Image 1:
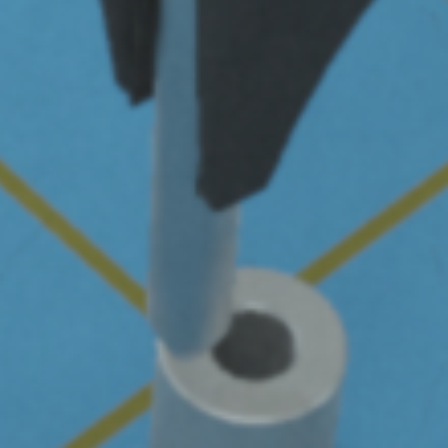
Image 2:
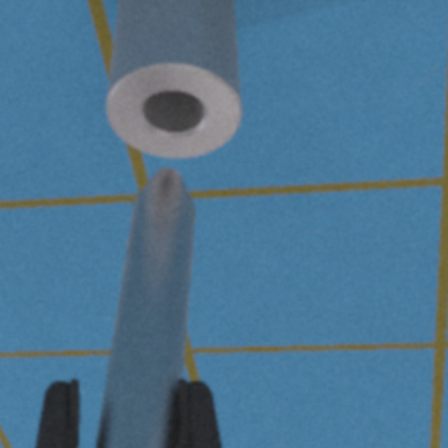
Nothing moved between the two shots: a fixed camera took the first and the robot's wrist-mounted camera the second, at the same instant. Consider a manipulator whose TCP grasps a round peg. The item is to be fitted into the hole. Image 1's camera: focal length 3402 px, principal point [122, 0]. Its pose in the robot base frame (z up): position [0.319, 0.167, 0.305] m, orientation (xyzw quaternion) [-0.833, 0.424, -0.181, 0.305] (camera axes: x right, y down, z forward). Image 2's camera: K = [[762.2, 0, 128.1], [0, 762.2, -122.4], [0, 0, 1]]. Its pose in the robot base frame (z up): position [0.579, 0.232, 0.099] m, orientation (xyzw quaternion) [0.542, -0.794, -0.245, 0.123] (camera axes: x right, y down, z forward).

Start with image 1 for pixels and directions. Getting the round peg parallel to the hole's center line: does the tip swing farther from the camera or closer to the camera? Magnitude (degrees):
4 degrees farther
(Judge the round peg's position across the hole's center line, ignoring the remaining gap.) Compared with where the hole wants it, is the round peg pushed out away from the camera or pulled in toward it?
Pulled in
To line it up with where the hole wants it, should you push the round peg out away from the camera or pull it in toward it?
Push out
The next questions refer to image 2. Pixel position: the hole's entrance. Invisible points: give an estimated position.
[173, 114]
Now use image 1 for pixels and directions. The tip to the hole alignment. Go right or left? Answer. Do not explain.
Right
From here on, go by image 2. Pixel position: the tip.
[168, 176]
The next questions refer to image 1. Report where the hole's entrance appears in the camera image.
[253, 341]
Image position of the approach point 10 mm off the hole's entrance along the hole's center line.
[260, 282]
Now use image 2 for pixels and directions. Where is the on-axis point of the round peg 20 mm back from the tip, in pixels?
[152, 315]
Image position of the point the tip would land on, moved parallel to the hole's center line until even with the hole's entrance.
[169, 152]
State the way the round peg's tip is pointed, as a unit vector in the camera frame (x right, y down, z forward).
[0.14, -0.50, 0.85]
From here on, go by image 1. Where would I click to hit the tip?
[187, 347]
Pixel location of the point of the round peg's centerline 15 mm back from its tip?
[193, 246]
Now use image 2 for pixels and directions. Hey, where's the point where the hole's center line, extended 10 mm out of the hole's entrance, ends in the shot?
[172, 174]
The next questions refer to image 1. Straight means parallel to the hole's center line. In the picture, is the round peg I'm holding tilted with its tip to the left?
No
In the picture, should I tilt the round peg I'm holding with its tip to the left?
Yes
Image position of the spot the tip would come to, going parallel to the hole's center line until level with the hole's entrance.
[185, 372]
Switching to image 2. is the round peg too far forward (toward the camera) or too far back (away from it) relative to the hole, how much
too far back, 8 mm
